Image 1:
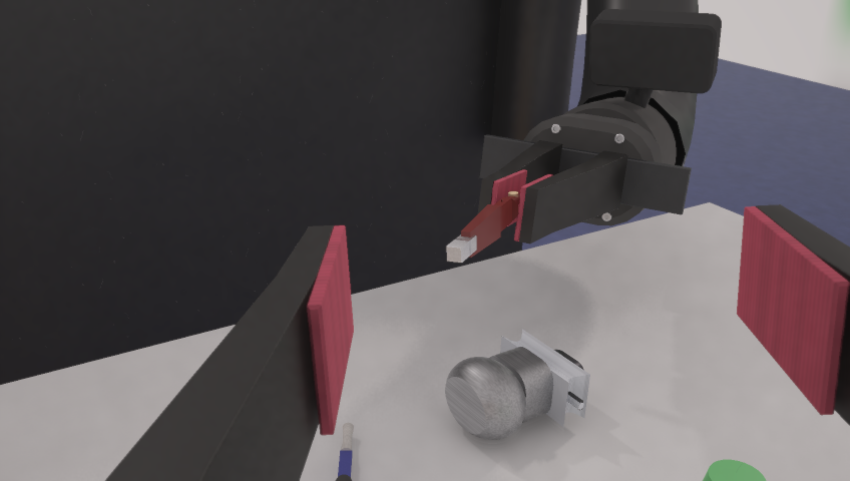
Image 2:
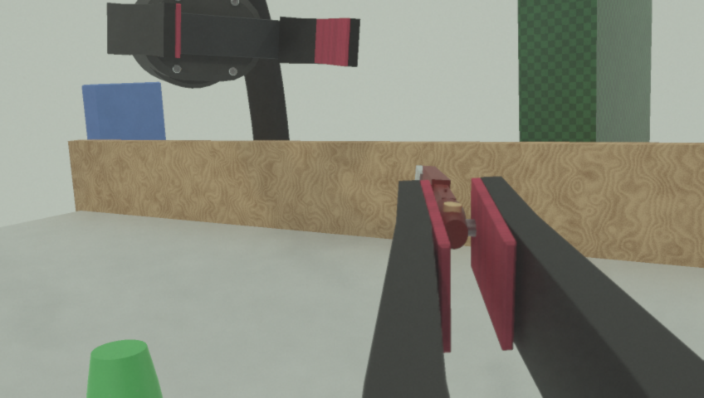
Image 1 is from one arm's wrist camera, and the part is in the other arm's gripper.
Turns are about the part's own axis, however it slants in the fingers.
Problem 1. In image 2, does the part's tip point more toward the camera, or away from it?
away
